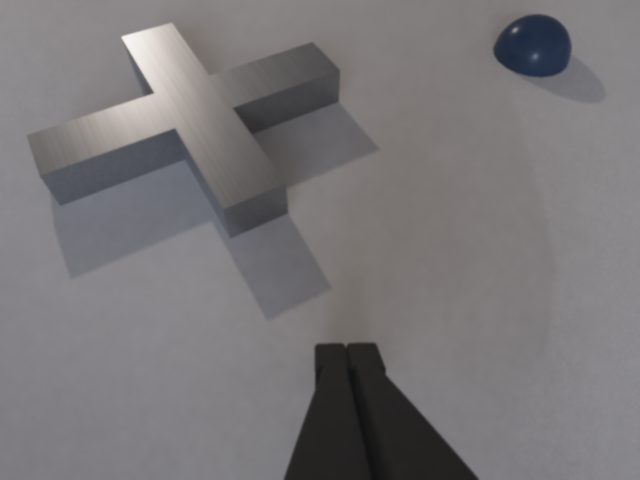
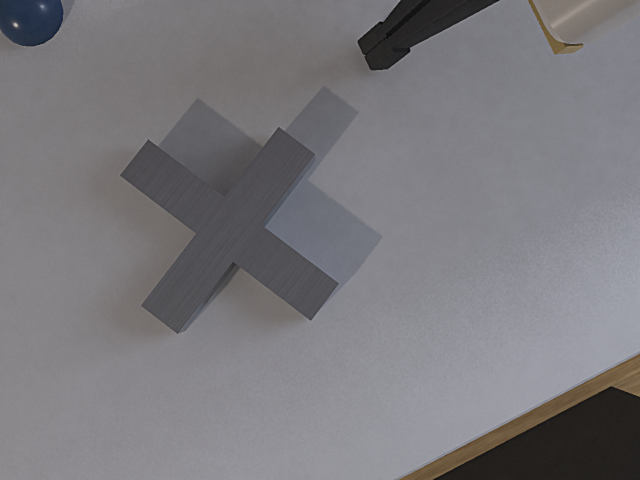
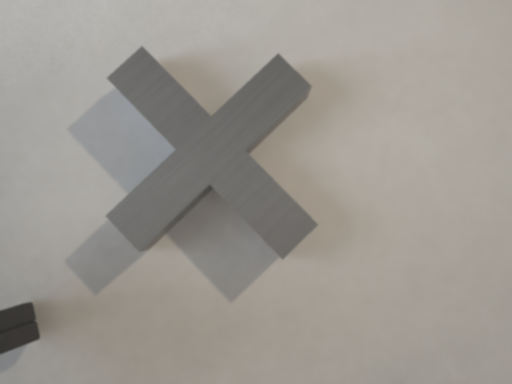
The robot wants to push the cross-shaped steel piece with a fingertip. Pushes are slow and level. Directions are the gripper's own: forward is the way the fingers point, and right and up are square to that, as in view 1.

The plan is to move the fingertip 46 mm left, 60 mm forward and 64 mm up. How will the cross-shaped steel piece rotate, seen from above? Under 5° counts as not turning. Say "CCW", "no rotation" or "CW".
no rotation
